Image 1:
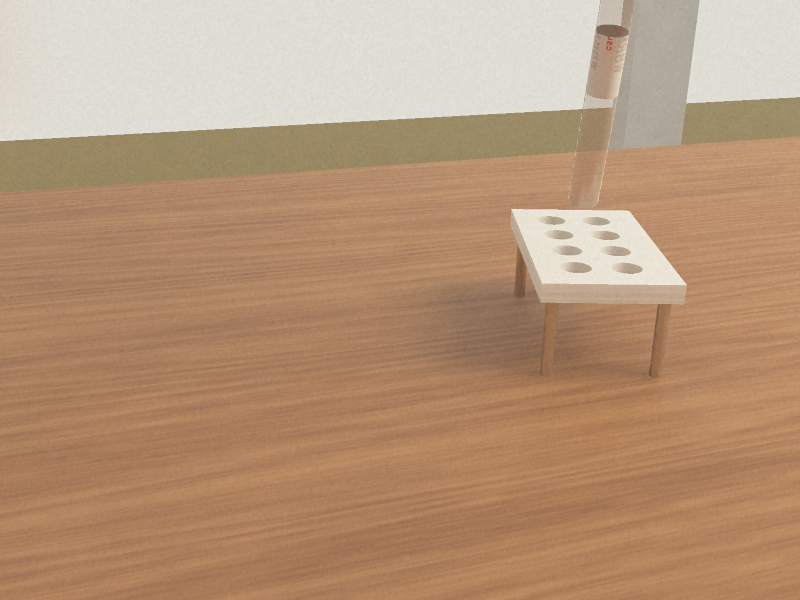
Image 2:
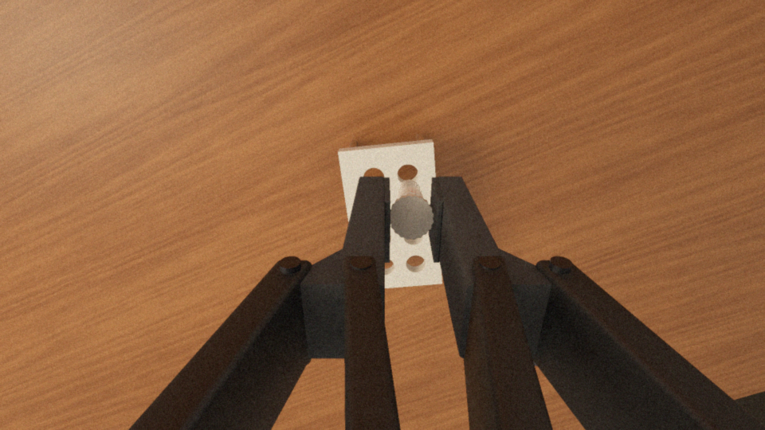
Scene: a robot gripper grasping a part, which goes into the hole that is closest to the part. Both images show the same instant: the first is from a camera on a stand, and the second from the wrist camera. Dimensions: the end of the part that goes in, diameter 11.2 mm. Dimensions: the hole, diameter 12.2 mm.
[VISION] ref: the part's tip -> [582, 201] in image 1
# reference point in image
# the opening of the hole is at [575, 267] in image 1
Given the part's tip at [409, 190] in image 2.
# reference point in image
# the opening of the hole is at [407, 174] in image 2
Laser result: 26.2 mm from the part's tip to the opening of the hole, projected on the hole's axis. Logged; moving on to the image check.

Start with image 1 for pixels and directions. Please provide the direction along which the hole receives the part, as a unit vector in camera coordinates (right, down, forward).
[-0.02, 0.92, 0.38]
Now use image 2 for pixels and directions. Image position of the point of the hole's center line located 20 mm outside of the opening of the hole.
[409, 186]
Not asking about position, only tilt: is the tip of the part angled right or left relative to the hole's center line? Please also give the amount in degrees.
0°
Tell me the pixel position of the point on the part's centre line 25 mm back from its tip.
[409, 195]
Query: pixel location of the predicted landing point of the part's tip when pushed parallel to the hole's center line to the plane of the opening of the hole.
[407, 174]
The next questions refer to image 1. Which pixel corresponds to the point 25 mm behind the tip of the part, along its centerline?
[593, 141]
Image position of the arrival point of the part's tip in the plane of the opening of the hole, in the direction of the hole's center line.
[576, 267]
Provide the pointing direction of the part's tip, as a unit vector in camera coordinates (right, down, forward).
[-0.04, 0.80, 0.60]
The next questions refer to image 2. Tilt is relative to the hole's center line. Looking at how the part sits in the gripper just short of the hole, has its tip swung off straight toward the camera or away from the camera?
Its tip has swung 15° away from the camera.
